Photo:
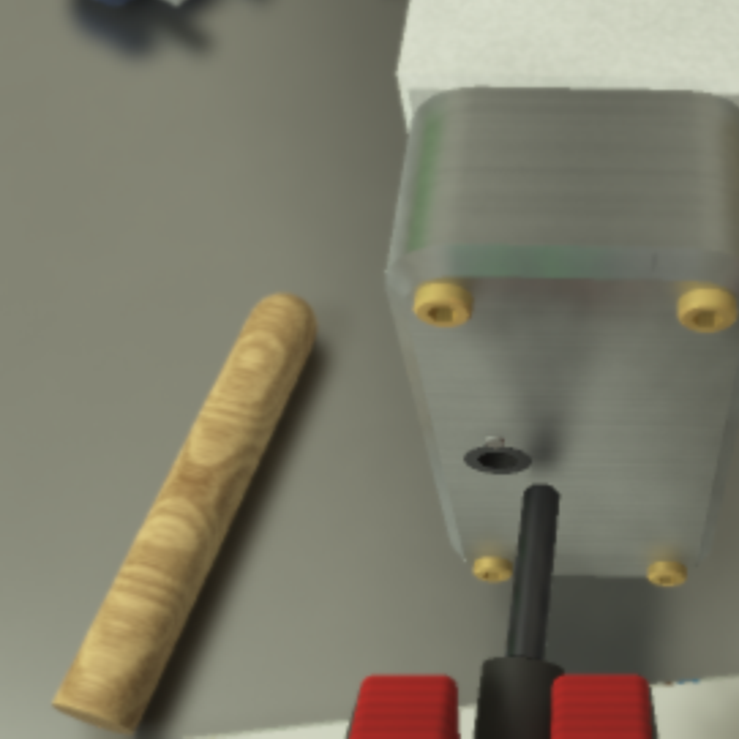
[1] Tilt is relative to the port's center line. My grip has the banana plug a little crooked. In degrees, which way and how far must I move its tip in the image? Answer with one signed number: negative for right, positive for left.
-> 2.9°

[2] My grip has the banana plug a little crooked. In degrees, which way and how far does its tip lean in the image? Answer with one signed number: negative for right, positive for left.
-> -2.9°

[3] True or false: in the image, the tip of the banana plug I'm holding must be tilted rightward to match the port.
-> False

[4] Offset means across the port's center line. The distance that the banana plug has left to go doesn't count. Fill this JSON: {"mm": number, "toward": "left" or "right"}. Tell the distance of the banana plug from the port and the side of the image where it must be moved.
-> {"mm": 5, "toward": "left"}

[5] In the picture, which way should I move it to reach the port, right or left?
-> left

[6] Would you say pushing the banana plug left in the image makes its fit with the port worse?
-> No

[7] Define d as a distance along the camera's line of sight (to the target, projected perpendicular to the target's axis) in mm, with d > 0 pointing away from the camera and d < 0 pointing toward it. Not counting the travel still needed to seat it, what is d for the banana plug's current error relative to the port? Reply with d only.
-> 4

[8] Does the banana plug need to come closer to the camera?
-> Yes.
